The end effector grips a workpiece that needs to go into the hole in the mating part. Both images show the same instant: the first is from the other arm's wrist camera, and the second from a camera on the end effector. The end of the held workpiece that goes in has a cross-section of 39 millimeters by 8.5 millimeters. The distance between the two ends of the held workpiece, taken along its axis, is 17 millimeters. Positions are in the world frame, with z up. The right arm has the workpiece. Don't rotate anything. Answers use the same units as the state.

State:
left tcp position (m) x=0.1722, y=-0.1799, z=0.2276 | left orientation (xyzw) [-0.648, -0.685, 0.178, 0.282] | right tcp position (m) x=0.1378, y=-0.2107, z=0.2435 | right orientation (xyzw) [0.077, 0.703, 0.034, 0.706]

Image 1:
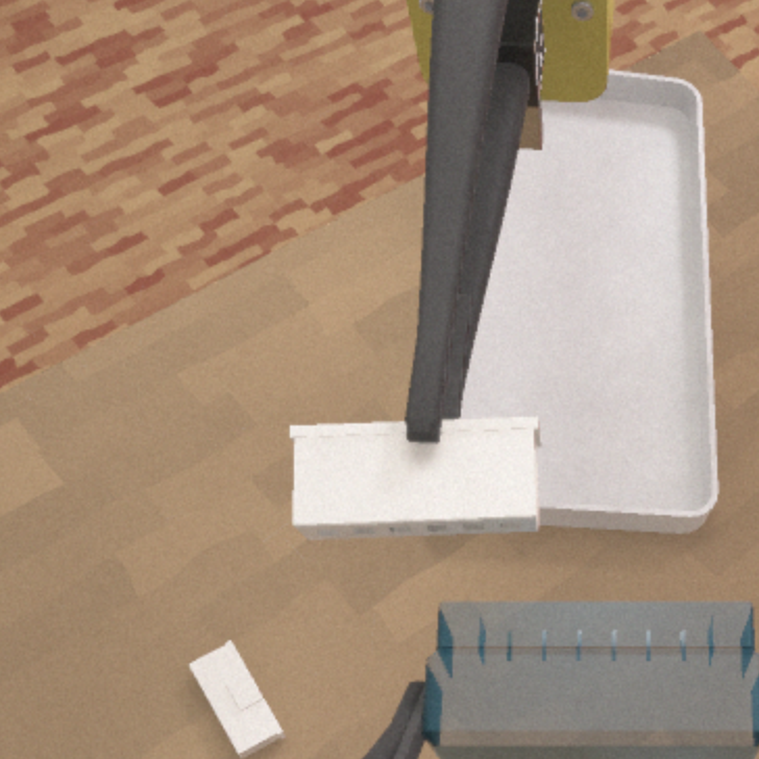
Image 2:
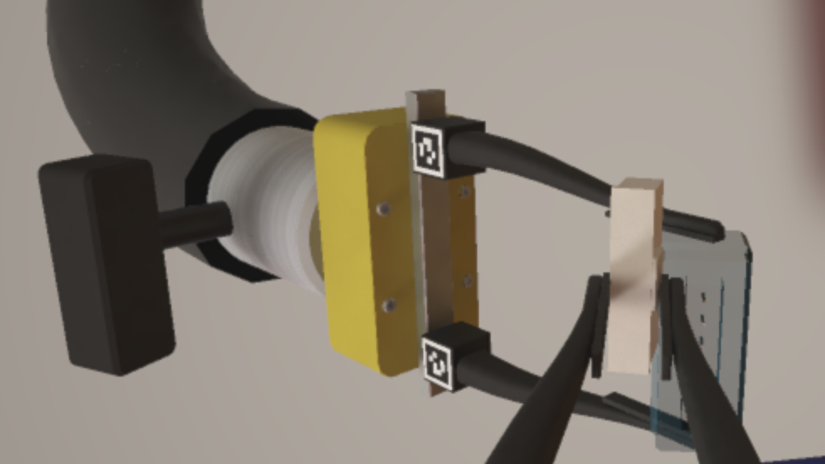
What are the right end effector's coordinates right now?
x=0.1378, y=-0.2107, z=0.2435

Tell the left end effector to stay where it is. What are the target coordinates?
x=0.1722, y=-0.1799, z=0.2276
